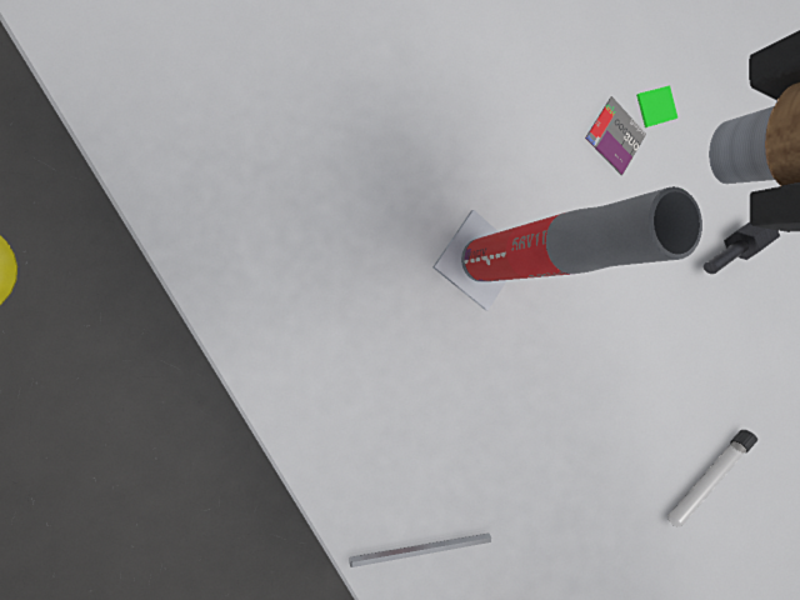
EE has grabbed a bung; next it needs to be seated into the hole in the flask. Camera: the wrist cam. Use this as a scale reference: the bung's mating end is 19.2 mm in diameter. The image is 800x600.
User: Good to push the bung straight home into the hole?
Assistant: Not yet. Swing the bung's tail end 7° up in the image, pivoting on its leading end. Shift the bung 16.6 mm down in the image and 11.5 mm toward the camera. Then slide it straight in.
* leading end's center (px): [728, 152]
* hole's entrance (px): [677, 223]
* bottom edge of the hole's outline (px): [683, 253]
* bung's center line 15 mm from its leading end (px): [793, 139]
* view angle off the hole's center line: 53°
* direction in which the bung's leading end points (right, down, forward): [-0.37, -0.11, 0.92]
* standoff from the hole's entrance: 10.6 mm
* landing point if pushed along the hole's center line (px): [692, 164]
